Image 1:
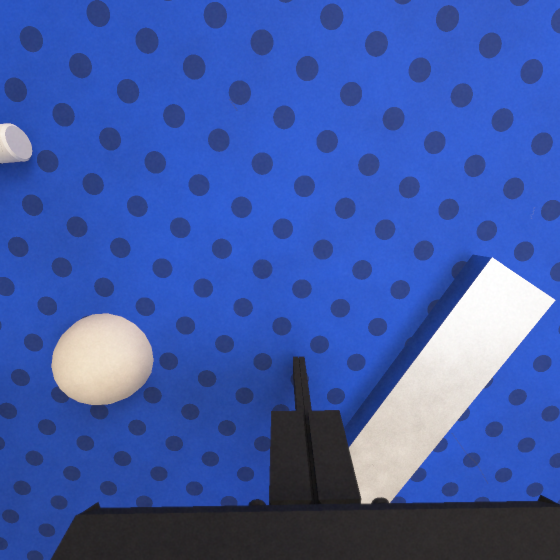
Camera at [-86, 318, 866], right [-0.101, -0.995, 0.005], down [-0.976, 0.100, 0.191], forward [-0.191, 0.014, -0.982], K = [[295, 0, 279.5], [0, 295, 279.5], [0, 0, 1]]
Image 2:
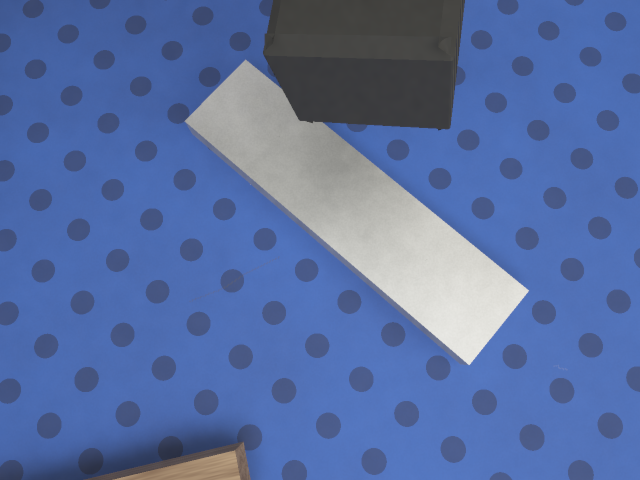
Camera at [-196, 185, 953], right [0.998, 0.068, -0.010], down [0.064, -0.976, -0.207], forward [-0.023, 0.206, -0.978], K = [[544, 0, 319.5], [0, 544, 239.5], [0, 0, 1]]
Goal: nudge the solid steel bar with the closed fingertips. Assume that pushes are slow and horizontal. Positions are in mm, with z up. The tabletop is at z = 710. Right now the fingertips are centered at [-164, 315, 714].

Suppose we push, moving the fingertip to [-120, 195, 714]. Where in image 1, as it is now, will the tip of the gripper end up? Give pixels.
[521, 265]

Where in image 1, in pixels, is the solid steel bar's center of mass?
[418, 398]

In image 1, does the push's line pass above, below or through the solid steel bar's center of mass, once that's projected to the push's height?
Above it

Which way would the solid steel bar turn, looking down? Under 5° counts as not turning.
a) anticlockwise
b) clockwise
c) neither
b

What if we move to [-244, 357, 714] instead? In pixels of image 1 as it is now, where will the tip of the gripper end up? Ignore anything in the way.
[241, 493]

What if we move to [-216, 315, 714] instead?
[306, 447]
